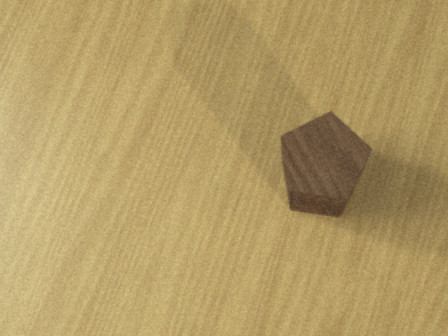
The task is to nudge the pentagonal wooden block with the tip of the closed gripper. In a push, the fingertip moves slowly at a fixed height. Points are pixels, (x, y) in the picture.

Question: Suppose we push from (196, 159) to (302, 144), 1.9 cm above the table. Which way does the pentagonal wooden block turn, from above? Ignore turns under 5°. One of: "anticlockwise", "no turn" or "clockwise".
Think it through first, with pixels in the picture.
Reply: In the picture, it goes mostly right.
The center of mass is at (321, 169).
The push's line passes above the center of mass.
Pushing right, above the center of mass, turns it clockwise.
Answer: clockwise
